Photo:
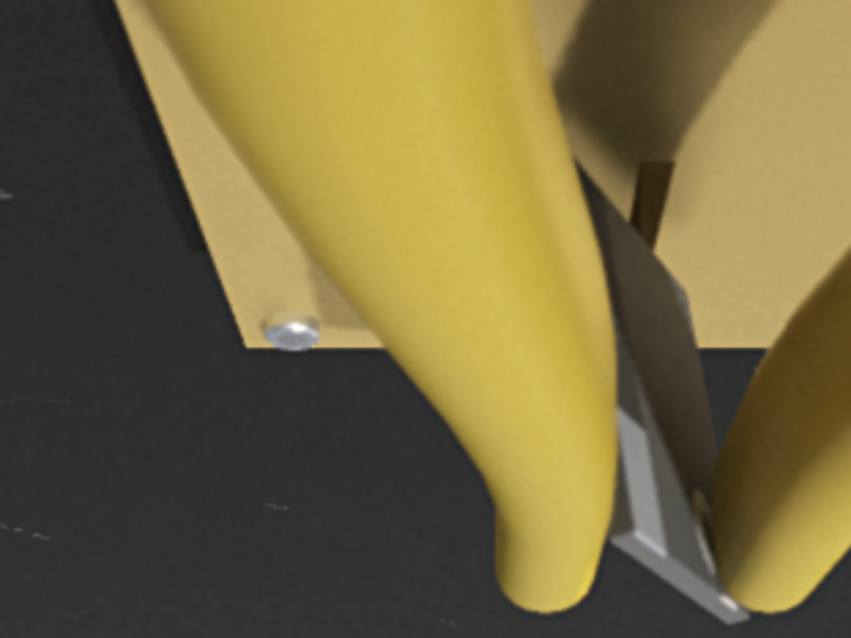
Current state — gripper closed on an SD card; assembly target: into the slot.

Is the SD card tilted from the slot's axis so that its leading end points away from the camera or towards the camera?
away
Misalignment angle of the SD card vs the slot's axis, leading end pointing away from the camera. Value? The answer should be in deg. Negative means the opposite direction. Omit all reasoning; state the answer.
5
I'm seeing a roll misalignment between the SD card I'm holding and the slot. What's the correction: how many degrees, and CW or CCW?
29° CW
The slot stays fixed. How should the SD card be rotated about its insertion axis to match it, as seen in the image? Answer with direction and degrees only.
clockwise 29 degrees
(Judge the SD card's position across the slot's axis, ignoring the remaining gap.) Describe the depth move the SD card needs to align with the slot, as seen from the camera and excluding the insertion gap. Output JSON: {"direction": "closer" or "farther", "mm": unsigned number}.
{"direction": "farther", "mm": 6.9}
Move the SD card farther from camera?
Yes
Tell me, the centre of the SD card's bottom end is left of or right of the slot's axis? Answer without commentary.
left
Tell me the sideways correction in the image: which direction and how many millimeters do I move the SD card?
Right, 1.6 mm
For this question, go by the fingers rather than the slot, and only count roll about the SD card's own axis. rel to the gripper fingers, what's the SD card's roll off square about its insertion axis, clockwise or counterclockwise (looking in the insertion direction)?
counterclockwise
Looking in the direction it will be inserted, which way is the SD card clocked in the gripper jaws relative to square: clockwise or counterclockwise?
Counterclockwise
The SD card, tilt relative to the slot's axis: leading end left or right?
left
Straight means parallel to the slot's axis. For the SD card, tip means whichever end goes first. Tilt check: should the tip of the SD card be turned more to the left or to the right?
right
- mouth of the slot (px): (641, 238)
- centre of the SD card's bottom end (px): (622, 231)
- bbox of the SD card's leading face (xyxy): [547, 152, 686, 298]
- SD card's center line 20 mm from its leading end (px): (660, 443)
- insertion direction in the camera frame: [0.00, -0.97, 0.24]
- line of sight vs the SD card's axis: 56 degrees
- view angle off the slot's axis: 61 degrees
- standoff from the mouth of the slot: 3.1 mm
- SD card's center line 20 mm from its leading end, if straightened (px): (628, 456)
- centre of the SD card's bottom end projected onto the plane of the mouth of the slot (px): (621, 199)
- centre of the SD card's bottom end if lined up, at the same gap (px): (642, 270)
